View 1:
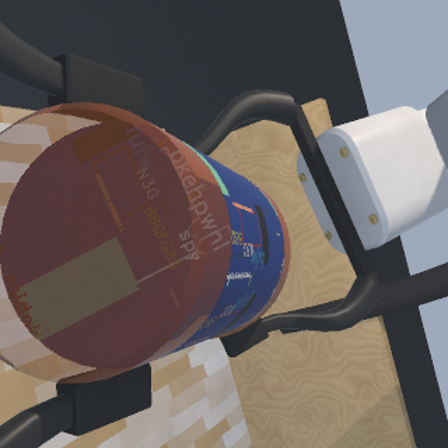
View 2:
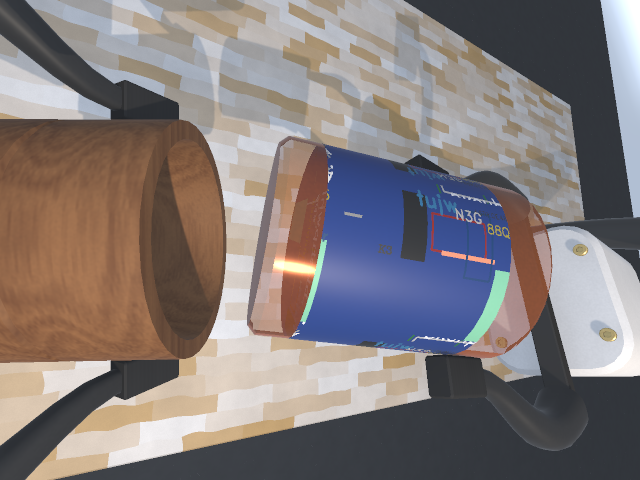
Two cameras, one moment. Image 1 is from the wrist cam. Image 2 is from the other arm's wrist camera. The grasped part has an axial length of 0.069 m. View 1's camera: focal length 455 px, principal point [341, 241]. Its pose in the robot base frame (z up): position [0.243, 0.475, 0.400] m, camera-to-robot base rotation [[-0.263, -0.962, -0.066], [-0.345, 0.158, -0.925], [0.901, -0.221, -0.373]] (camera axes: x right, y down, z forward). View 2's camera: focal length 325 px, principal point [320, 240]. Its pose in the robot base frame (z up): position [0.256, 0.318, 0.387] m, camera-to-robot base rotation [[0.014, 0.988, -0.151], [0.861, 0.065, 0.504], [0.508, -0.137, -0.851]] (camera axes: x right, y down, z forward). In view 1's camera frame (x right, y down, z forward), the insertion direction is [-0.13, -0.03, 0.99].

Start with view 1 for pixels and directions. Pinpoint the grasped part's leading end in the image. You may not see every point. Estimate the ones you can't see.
[214, 251]
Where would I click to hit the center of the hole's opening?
[202, 253]
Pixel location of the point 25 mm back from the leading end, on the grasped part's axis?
[179, 248]
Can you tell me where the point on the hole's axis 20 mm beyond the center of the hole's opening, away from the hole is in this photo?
[192, 256]
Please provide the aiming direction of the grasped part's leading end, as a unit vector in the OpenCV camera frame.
[0.12, 0.05, 0.99]
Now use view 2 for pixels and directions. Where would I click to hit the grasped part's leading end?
[262, 233]
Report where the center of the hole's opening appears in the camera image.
[197, 239]
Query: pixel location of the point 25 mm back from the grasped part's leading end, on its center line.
[348, 248]
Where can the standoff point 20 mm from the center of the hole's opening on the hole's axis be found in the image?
[266, 238]
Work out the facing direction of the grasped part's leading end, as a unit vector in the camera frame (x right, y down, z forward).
[-0.96, -0.17, -0.22]
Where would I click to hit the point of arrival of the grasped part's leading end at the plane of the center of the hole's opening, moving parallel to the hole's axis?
[188, 233]
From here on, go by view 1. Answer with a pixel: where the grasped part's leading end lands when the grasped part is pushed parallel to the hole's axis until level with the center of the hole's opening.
[222, 248]
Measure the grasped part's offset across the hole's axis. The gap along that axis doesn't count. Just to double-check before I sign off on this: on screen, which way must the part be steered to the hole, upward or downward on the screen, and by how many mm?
Downward, 2 mm
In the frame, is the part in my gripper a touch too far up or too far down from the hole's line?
up
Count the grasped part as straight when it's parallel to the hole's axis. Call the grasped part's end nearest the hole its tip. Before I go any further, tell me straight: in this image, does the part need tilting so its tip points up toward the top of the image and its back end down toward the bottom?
Yes
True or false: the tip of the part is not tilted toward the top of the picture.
True
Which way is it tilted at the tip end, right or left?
right
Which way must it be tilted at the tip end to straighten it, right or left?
left
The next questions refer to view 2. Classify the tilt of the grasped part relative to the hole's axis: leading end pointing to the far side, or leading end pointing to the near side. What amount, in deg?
near side, 11°
